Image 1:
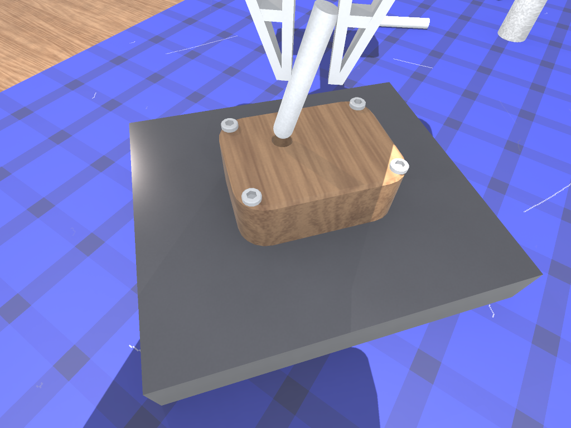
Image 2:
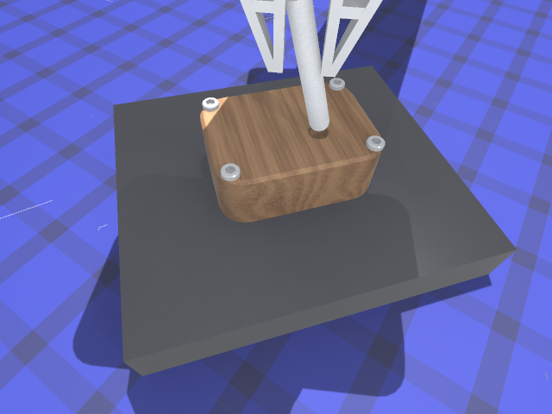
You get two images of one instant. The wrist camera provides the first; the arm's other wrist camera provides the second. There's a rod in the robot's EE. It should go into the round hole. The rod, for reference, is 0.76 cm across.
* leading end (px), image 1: [280, 135]
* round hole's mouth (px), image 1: [282, 139]
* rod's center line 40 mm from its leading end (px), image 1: [316, 36]
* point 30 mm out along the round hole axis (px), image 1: [284, 67]
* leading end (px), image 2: [320, 128]
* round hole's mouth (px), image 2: [318, 131]
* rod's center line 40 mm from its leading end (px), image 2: [302, 24]
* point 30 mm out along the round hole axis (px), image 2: [329, 59]
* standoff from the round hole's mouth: 2 mm
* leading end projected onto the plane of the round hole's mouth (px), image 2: [319, 132]
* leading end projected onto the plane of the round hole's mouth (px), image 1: [280, 139]
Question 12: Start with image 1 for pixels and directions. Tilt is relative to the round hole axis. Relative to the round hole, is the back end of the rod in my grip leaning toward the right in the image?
Yes
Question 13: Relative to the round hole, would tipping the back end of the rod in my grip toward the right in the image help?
No
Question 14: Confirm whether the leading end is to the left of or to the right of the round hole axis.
left
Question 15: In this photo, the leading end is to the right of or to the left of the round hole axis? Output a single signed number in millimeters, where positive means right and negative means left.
-1
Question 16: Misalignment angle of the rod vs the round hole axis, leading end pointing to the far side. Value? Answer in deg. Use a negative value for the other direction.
1
